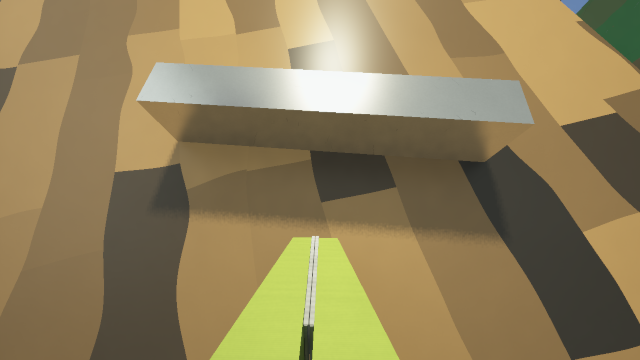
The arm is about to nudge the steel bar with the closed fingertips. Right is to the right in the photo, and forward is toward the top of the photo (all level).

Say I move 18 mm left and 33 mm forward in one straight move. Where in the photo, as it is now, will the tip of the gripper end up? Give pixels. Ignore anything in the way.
(274, 175)

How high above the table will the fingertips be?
14 mm

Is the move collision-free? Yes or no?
Yes
